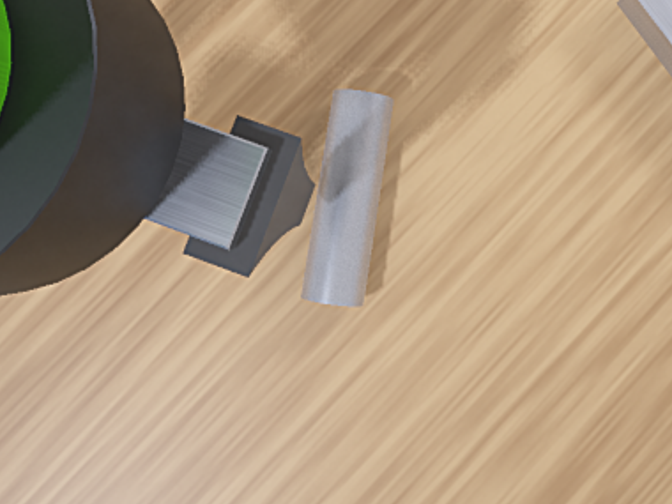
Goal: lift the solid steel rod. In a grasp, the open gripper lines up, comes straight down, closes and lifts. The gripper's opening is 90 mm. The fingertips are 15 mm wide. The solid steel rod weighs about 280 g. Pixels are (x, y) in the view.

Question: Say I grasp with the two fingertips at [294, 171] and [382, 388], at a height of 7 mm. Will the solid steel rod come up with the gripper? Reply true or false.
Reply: false
